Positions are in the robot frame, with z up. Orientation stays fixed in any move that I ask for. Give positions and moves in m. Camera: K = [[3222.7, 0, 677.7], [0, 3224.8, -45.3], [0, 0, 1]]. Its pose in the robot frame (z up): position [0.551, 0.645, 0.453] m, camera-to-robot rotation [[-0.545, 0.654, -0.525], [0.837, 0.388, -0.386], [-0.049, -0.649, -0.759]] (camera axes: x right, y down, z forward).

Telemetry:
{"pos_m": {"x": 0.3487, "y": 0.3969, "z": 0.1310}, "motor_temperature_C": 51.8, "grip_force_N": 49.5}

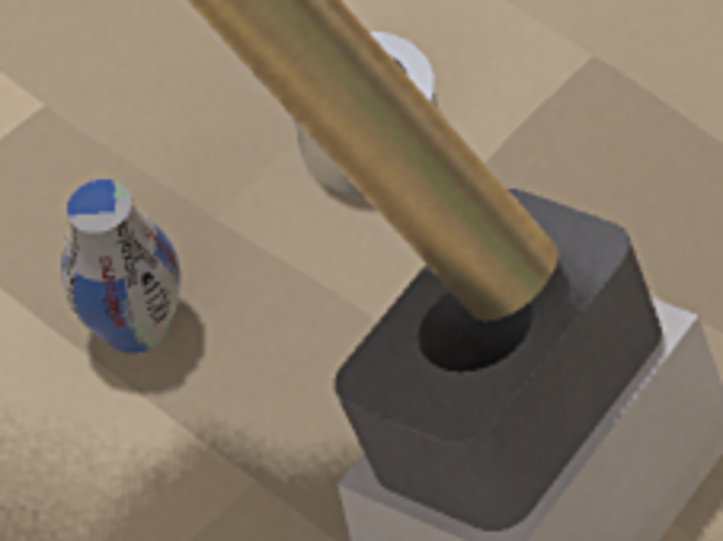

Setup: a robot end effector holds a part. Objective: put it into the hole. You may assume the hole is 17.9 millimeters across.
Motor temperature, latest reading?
51.8 C
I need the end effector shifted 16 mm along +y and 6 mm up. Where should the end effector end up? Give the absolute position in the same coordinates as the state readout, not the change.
{"x": 0.3487, "y": 0.4129, "z": 0.1370}
